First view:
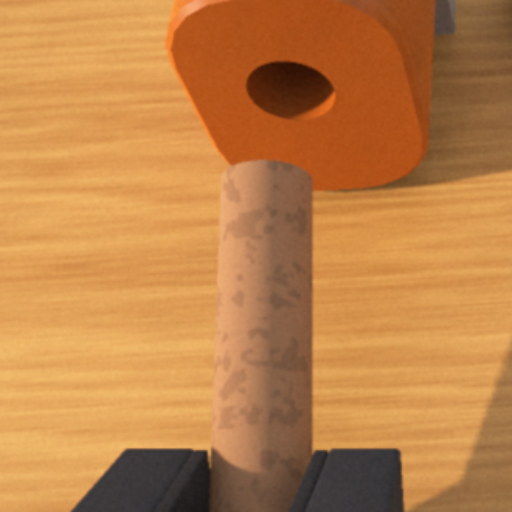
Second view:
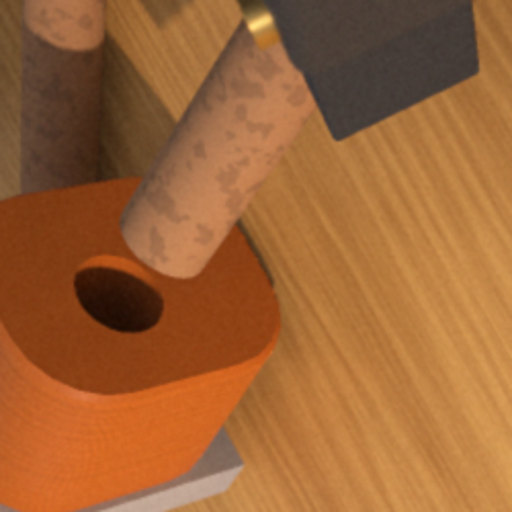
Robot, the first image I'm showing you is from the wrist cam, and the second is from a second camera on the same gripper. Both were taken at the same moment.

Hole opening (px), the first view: [290, 91]
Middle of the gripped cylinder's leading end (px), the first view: [267, 180]
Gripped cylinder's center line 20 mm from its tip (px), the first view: [264, 340]
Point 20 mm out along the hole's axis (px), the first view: [271, 221]
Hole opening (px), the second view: [119, 294]
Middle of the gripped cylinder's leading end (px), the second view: [163, 240]
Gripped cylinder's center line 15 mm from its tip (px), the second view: [222, 150]
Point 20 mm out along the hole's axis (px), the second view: [167, 194]
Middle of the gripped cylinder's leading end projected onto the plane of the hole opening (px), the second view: [131, 303]
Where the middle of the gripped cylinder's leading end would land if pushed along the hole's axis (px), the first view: [280, 96]

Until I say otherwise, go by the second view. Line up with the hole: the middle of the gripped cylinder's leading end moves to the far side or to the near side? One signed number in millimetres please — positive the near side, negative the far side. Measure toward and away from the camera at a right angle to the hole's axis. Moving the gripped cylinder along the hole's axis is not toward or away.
-0.4

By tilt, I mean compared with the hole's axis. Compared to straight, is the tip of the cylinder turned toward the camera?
Yes

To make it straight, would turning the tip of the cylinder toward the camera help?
No

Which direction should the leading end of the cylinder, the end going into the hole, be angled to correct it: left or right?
right

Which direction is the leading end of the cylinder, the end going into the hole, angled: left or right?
left
